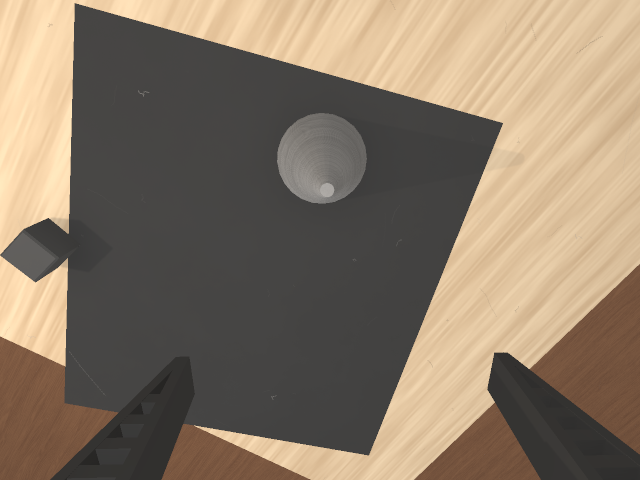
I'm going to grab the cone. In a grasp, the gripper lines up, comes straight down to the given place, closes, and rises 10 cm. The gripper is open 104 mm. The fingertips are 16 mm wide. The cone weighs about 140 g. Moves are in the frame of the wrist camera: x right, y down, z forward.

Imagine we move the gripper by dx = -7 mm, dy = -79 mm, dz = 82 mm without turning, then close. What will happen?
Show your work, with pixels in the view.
Open fingertips: [229, 183] and [412, 182]
Their height above the table: 94 mm
Way in: clear.
The fingers overlap it by 12 mm from their tips.
Width at the pads: 15 mm
Once gripped, the pads press on it about 15° from head-on.
Weight: about 140 g
Center of mass: [323, 166], 1 mm horizontally from the middle of where it's gripped
The pads can hold that.
Answer: It's held firmly, and lifts cleanly.
